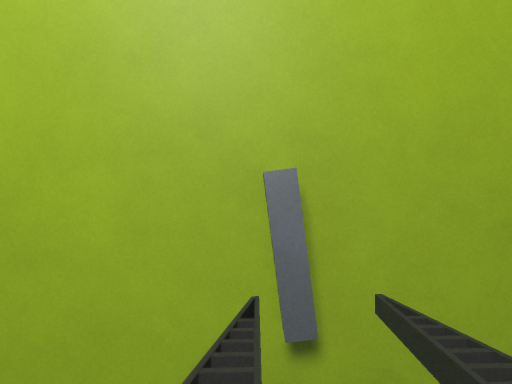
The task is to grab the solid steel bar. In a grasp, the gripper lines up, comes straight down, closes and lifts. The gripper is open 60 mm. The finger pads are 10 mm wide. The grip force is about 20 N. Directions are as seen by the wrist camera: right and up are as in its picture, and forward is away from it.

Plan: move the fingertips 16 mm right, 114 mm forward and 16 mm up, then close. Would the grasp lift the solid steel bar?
No
